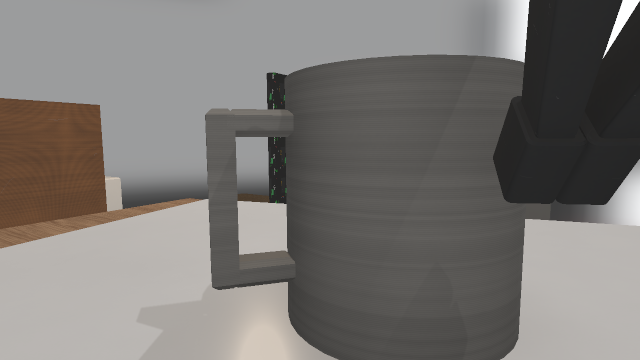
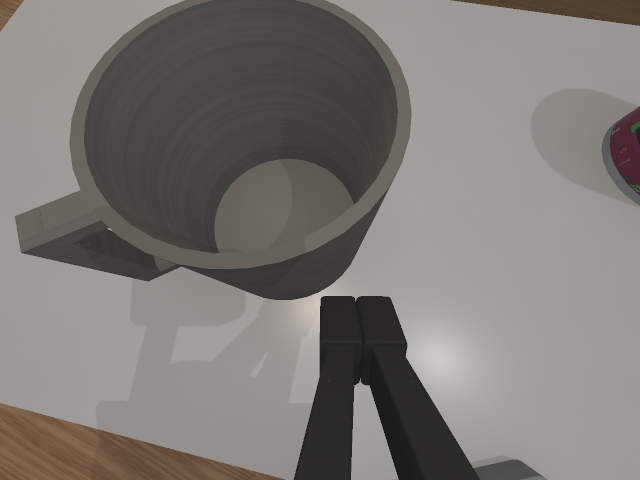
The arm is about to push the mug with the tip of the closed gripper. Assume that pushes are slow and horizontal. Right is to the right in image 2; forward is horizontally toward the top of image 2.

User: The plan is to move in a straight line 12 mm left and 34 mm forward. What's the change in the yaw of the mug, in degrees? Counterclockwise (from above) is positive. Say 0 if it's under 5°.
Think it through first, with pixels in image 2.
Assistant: The push goes from [354, 315] to [317, 214].
In image 2, it goes mostly up.
The center of mass is at [263, 199]. Projected to the push's height, it's at [251, 174].
The push's line passes right of the center of mass.
Pushing up, right of the center of mass, turns it counterclockwise.
Answer: 9

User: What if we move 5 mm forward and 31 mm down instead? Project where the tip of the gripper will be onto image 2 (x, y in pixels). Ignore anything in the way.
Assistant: [345, 304]

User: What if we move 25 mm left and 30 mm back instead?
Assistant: [268, 426]

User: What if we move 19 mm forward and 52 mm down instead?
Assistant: [341, 280]

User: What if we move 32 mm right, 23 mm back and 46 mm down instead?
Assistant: [416, 370]
